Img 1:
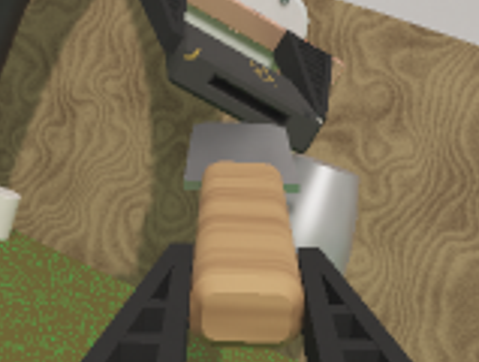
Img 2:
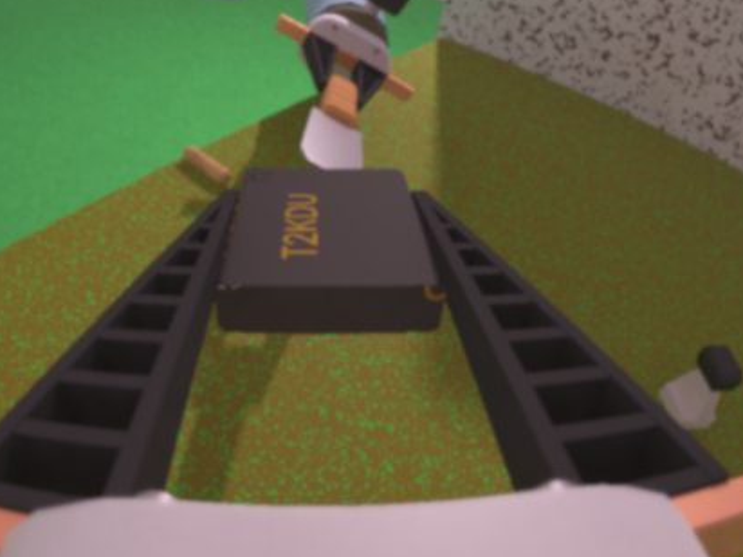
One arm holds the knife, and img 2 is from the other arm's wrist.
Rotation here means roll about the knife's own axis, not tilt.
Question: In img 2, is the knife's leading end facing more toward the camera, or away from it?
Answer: Toward
